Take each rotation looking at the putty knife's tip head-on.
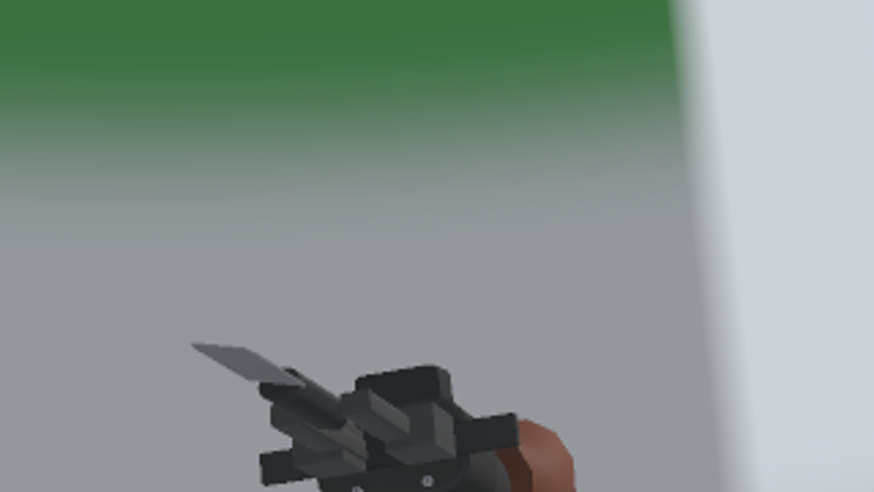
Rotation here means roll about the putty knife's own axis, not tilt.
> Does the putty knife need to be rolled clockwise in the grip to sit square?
No
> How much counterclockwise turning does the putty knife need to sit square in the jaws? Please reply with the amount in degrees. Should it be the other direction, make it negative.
15
